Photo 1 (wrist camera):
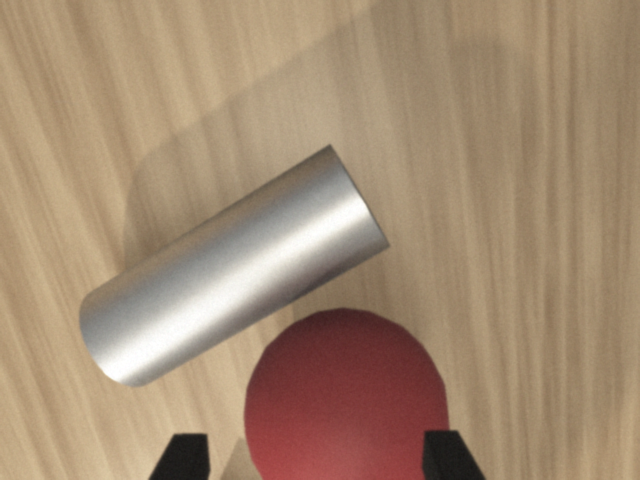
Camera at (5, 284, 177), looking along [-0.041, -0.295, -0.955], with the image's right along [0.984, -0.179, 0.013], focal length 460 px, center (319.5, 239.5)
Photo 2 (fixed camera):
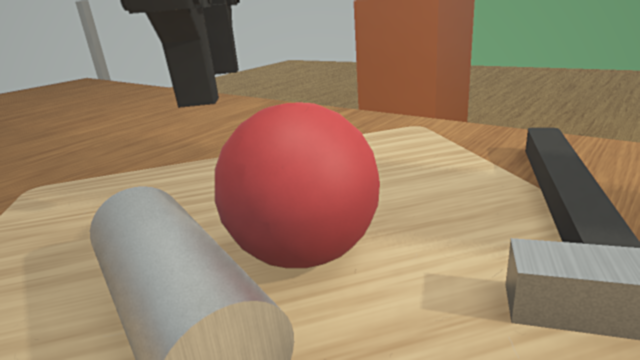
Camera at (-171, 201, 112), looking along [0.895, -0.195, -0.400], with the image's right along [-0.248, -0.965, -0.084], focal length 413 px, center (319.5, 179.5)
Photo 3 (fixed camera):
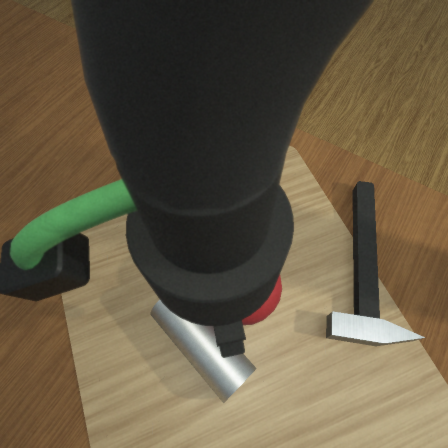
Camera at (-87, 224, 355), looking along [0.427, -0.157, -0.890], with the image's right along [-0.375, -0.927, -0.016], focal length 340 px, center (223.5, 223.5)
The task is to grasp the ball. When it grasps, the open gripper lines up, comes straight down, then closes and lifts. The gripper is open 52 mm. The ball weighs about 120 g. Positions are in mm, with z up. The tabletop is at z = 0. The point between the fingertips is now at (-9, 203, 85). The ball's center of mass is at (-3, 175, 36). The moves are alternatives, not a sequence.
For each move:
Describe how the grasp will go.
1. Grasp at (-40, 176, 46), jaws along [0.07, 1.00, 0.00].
A finger catches its edge, and pushes it aside.
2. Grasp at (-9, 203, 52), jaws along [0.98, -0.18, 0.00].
A finger hits the ball on the way in.
